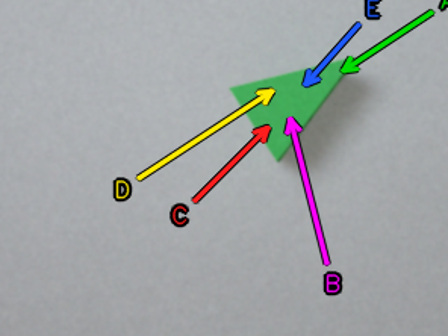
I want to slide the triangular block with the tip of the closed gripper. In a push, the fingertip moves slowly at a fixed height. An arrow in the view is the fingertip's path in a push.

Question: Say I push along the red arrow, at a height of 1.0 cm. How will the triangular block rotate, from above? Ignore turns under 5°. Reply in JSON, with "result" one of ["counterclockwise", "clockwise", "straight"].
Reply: {"result": "straight"}
